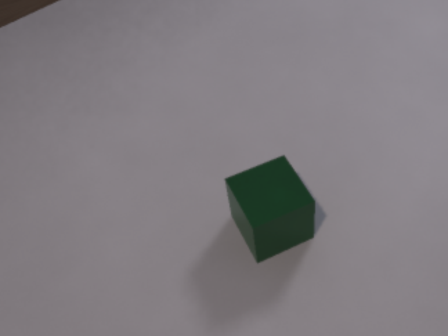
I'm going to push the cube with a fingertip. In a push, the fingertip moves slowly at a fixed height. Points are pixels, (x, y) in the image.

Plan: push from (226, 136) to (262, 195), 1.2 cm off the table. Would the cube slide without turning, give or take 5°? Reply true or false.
true

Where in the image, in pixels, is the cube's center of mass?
(270, 209)
